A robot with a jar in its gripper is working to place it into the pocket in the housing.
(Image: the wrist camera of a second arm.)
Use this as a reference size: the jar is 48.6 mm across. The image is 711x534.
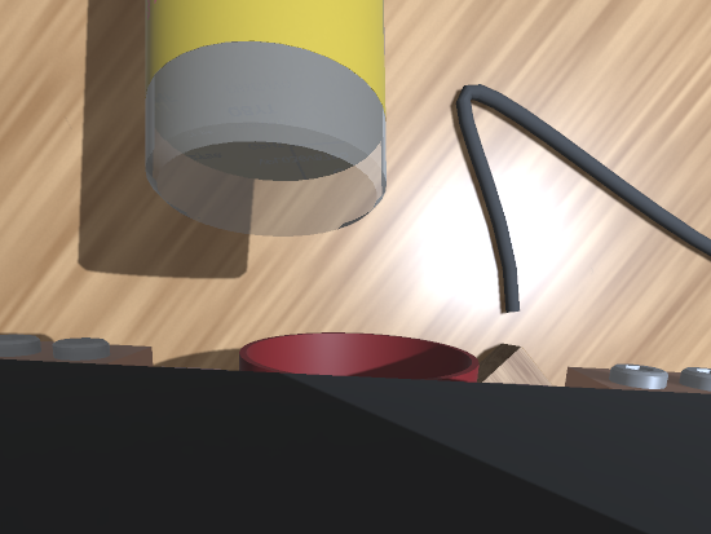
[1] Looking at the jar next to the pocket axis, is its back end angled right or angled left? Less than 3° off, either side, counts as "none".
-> none
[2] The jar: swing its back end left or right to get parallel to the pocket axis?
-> right
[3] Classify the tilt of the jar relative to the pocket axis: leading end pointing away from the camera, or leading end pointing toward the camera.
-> toward
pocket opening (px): (359, 352)
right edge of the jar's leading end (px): (375, 201)
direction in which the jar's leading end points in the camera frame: [0.01, 1.00, -0.04]
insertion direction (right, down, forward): [-0.04, 0.96, 0.27]
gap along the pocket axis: 31.5 mm
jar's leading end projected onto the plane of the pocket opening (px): (271, 347)
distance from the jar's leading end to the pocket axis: 20.0 mm
